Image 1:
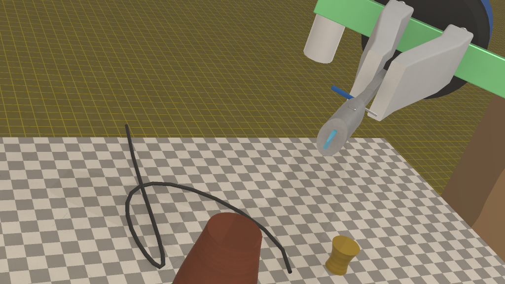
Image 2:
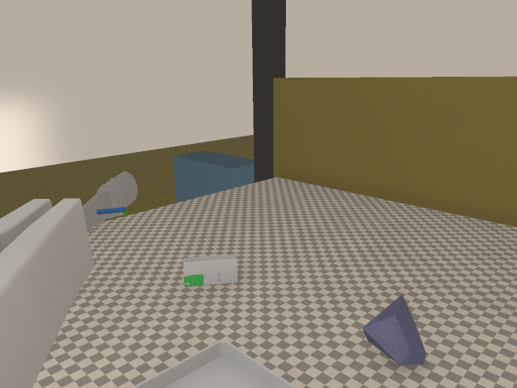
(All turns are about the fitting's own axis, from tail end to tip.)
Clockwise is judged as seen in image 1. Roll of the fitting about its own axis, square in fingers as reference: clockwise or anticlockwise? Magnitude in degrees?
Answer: 5° clockwise
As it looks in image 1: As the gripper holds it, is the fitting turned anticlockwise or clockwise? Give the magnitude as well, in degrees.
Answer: 5° clockwise
